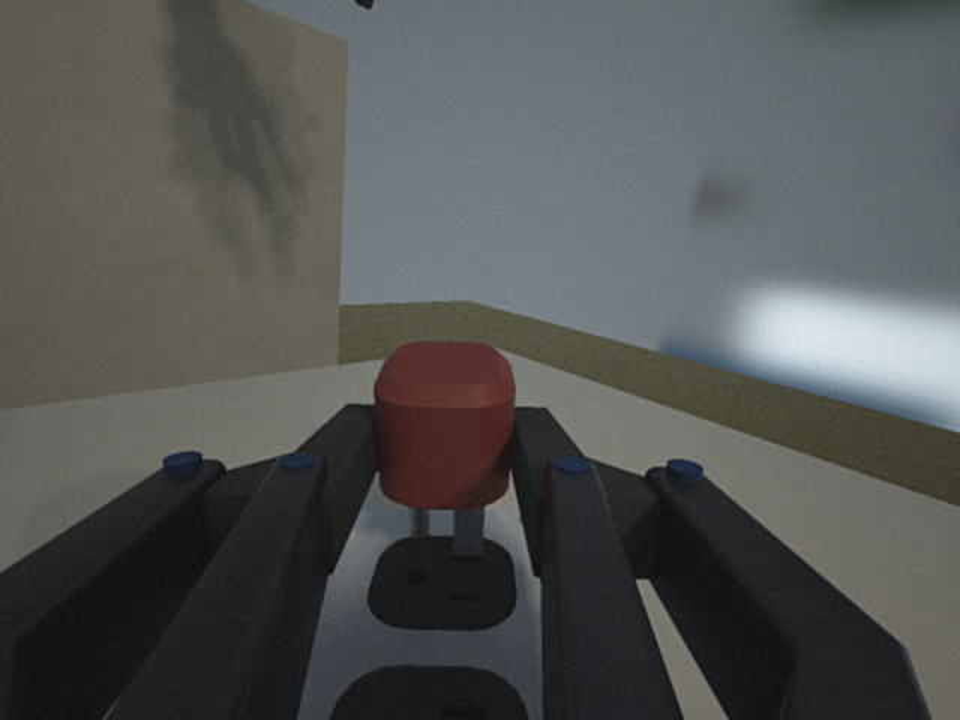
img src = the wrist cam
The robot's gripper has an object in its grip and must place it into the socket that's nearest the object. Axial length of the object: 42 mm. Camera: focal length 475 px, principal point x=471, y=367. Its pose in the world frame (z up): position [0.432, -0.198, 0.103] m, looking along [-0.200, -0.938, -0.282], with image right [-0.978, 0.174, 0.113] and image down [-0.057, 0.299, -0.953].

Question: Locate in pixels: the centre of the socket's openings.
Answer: x=443, y=576

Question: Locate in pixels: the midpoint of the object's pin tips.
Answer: x=445, y=533

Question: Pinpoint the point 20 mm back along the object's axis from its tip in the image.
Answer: x=445, y=458

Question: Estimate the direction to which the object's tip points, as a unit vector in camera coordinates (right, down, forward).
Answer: [-0.03, 0.92, 0.38]

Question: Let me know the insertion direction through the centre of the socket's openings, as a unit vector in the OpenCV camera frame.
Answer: [-0.02, 0.96, 0.28]

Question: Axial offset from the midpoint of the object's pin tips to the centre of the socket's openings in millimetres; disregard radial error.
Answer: 8.2 mm

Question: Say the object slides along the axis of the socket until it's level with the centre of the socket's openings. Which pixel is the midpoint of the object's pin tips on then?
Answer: x=445, y=563

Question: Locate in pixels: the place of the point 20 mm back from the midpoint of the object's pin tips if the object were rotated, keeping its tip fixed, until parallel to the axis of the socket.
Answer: x=445, y=453

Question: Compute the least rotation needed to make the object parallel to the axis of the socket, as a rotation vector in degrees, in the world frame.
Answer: [6, -1, -1]

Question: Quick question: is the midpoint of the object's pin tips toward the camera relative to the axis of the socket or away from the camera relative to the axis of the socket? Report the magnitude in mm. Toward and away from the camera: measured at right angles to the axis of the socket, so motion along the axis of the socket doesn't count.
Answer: 4.2 mm away

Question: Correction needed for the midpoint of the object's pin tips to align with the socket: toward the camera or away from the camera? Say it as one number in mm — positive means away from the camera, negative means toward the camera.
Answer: -4.2

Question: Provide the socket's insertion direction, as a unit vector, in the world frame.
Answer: [-0.09, 0.02, -1.00]

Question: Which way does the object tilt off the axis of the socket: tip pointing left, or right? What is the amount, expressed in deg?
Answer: 0 deg

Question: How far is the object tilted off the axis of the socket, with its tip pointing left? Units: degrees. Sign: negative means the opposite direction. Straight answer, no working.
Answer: 0

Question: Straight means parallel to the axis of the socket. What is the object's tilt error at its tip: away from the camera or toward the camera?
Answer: The tip is off by 6° away from the camera.

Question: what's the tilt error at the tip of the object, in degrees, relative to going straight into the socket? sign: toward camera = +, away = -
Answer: -6°

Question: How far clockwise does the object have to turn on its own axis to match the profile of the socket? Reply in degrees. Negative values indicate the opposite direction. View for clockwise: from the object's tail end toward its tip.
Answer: 1

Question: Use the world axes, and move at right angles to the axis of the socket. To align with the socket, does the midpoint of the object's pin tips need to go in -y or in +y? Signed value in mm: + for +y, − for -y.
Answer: 4.2
